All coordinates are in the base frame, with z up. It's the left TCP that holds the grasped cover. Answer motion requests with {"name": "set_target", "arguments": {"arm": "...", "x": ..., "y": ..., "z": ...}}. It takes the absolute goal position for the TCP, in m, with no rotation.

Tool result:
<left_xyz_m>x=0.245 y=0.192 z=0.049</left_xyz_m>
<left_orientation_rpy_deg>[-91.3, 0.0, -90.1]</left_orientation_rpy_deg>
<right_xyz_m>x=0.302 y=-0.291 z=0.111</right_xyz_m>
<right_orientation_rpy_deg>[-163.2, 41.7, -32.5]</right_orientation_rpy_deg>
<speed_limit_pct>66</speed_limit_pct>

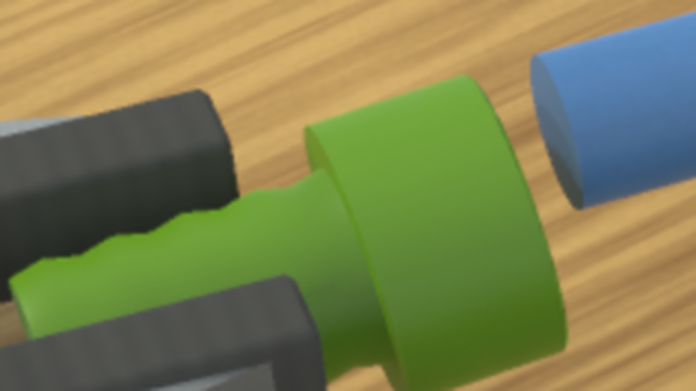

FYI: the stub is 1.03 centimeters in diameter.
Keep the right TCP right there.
{"name": "set_target", "arguments": {"arm": "right", "x": 0.302, "y": -0.291, "z": 0.111}}
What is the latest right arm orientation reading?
[-163.2, 41.7, -32.5]
